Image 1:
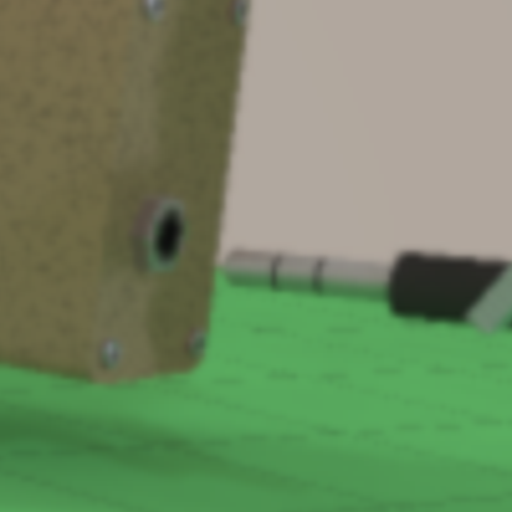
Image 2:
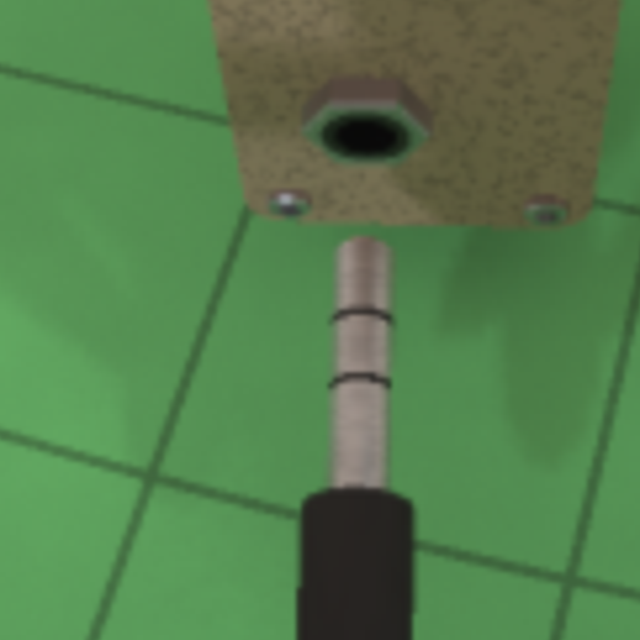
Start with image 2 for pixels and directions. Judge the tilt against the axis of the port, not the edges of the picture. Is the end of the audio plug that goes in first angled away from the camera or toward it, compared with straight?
away
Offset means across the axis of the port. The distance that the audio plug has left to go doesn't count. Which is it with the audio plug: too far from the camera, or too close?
Too far from the camera, 4 mm.
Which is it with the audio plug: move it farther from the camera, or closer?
Move it closer to the camera, 4 mm.
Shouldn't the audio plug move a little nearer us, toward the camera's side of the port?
Yes
